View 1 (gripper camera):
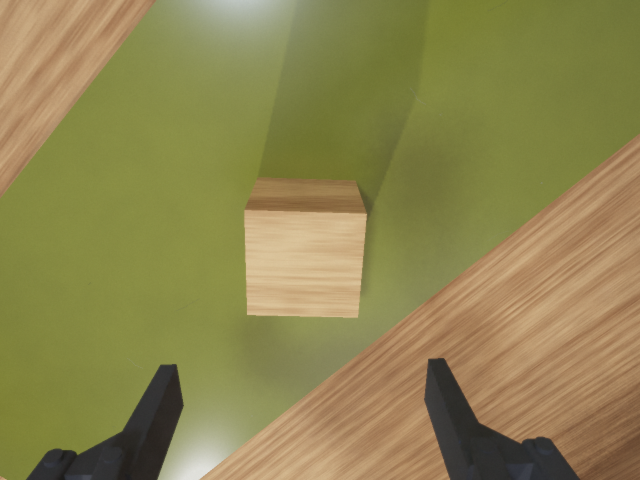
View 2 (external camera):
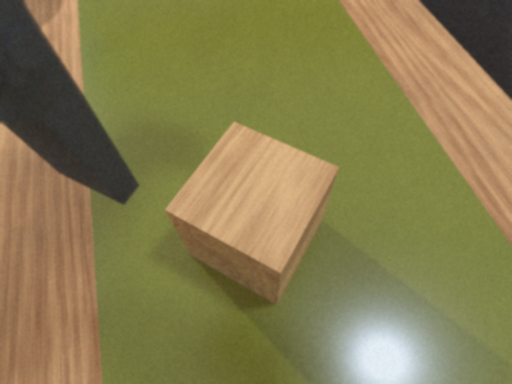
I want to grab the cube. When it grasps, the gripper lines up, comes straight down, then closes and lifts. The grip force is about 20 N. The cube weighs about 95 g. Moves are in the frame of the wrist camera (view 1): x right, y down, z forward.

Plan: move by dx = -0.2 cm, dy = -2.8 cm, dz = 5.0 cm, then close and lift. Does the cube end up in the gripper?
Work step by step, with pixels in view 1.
Open fingertips: (209, 288) and (395, 285)
Their height above the table: 6.1 cm
Way in: clear.
Between the pads: nothing. They close 0.7 cm short of it.
Answer: No.

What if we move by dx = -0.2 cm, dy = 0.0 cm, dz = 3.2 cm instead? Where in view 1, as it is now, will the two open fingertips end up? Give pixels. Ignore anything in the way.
(200, 360) and (403, 356)

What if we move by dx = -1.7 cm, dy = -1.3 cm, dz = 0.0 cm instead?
(130, 348) and (376, 343)

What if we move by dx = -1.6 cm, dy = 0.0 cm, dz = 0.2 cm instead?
(136, 384) and (380, 378)

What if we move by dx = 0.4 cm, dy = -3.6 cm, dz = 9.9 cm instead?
(242, 265) and (392, 262)
